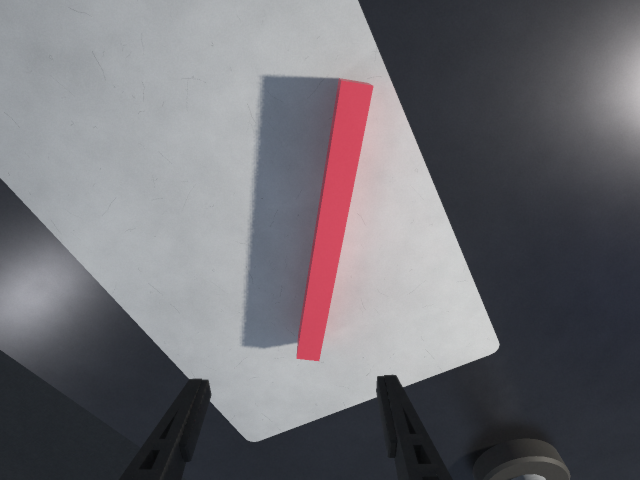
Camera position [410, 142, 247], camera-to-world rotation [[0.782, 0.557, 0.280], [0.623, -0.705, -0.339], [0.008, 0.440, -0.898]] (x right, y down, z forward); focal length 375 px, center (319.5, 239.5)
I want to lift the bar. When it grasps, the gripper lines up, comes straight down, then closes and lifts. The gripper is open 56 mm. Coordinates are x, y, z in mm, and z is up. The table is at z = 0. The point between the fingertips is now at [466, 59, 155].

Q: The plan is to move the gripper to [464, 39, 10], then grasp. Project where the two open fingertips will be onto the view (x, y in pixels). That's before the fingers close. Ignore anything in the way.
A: [246, 237] and [326, 235]

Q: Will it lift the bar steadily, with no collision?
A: No
